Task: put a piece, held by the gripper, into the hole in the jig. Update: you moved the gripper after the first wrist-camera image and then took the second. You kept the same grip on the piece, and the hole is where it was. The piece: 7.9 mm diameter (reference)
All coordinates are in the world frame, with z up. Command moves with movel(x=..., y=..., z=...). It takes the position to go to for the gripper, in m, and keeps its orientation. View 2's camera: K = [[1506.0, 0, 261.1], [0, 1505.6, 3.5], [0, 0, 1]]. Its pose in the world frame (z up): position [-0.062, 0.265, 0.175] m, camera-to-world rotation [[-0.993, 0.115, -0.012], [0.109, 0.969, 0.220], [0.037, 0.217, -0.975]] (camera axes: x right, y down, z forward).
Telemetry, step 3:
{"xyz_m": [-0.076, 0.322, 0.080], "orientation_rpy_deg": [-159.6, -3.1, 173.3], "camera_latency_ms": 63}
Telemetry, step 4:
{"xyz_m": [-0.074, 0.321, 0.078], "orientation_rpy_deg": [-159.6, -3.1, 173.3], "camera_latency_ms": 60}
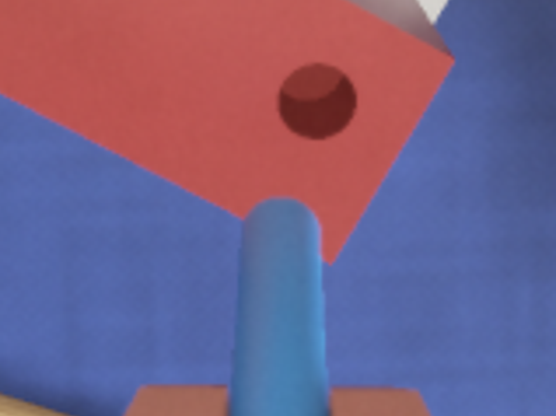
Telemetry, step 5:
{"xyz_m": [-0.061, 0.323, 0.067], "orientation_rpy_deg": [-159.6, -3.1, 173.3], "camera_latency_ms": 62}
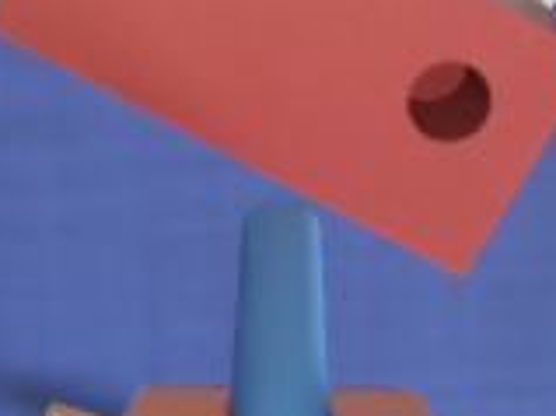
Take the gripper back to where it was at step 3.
movel(x=-0.076, y=0.322, z=0.080)
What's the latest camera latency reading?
62 ms
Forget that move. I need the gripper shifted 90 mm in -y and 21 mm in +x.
movel(x=-0.040, y=0.233, z=0.067)
